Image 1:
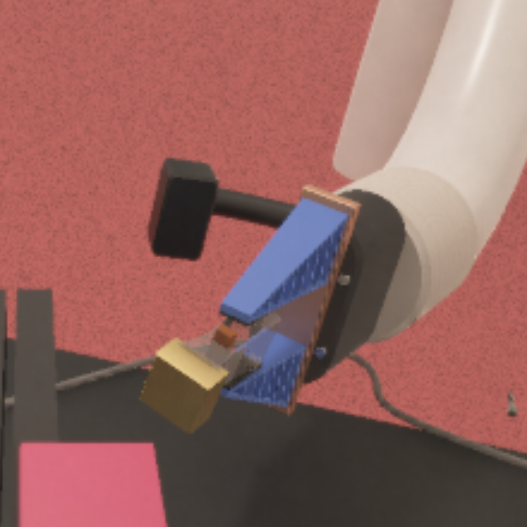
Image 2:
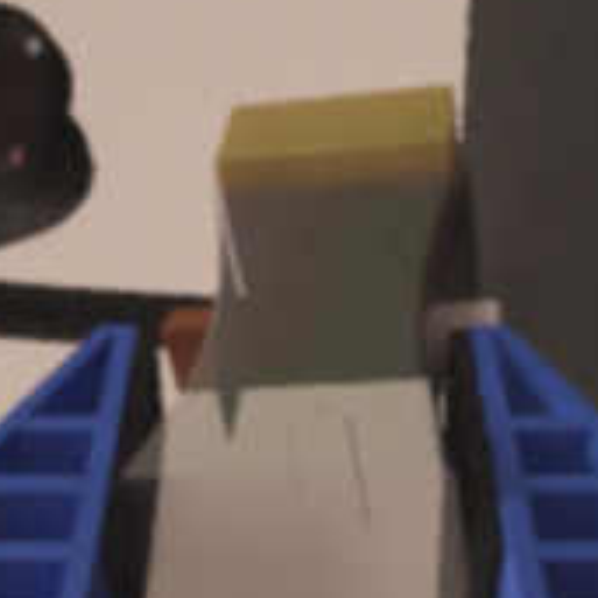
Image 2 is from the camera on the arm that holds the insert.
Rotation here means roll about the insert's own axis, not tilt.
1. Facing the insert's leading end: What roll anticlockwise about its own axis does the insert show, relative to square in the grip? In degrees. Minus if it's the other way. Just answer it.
-9

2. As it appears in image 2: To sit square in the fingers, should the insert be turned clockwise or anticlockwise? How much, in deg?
Clockwise, 9 degrees

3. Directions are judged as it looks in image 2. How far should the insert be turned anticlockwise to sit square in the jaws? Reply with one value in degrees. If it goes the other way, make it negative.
-9

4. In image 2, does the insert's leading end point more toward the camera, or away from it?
Away

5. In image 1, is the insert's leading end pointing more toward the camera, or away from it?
Toward

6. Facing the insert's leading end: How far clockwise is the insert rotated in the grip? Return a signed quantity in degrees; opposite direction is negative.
9
